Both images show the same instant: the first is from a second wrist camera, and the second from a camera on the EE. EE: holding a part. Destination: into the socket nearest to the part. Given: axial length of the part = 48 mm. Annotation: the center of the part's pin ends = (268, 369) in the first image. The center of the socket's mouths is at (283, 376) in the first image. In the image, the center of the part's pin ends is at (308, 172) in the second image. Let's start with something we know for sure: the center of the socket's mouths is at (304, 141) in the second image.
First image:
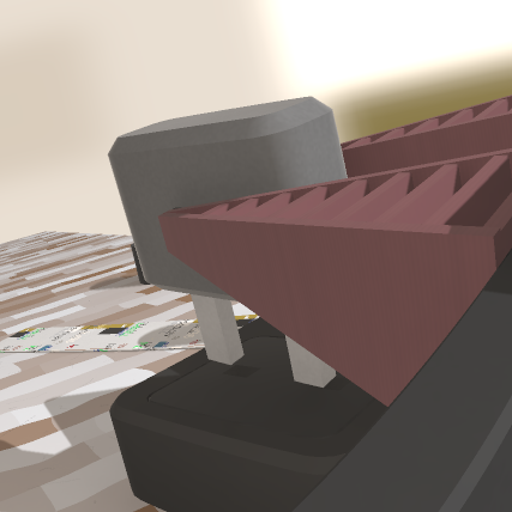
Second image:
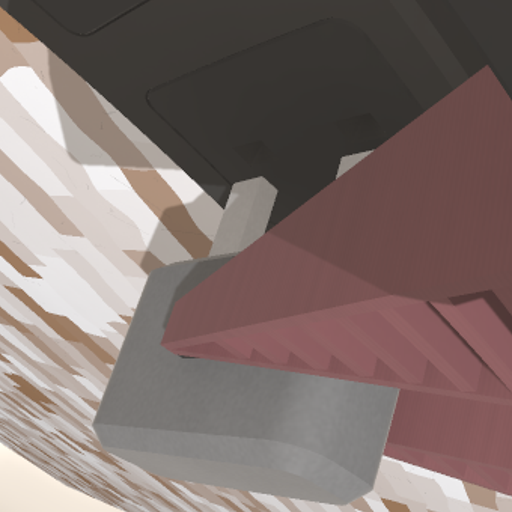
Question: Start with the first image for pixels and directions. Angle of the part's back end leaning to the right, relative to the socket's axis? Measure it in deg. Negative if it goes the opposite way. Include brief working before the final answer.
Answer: Leading end at (268, 369)
30 mm back along its center line: (232, 219)
If it were straight, that would be at (235, 213)
The difference has a component of 3.9 px to the left
At about 5.75 px/mm, that's 3.9 / 5.75 = 0.7 mm
Its back end leans asin(0.7 / 30) = 1° that way, so its leading end points to the right
So: -1
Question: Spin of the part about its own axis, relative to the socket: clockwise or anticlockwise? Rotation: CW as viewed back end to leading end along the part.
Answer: Clockwise
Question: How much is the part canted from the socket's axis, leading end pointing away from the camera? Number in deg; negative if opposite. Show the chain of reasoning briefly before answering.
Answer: If it were straight, the part would be seen about 68° from end-on
It's seen about 60° from end-on
Its back end leans 68 - 60 = 8° nearer to the camera, so its leading end points further from the camera
So: 8
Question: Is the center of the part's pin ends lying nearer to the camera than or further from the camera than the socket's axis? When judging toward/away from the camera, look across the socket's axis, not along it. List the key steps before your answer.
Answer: The first image: leading end at (268, 369), socket at (283, 376)
The second image: leading end at (308, 172), socket at (304, 141)
Let g be the gap along the axis, d the offset away from the first image's camera, and s the offset to the right in the first image
s ≈ -2.5 mm
In the first image it looks 2.0 mm out along the axis: 0.92 g + 0.39 d = 2.0
In the second image it looks 2.7 mm across the axis (right is positive): -0.99 d - 0.14 s = 2.7
Solving: g = 3.2 mm, d = -2.4 mm
So: Nearer
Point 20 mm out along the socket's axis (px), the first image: (264, 278)
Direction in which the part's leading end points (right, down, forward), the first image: [0.28, 0.94, 0.21]
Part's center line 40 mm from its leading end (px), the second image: (232, 418)
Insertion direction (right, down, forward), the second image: [0.46, -0.85, 0.24]
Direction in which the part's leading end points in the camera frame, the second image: [0.34, -0.91, 0.25]
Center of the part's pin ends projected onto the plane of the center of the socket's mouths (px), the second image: (316, 157)
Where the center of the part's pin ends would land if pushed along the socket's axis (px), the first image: (271, 384)
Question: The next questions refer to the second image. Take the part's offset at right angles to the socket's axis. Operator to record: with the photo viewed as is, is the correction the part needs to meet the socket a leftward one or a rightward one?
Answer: Leftward
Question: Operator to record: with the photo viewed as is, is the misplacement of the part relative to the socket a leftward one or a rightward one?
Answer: Rightward
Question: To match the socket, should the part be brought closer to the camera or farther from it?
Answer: Closer
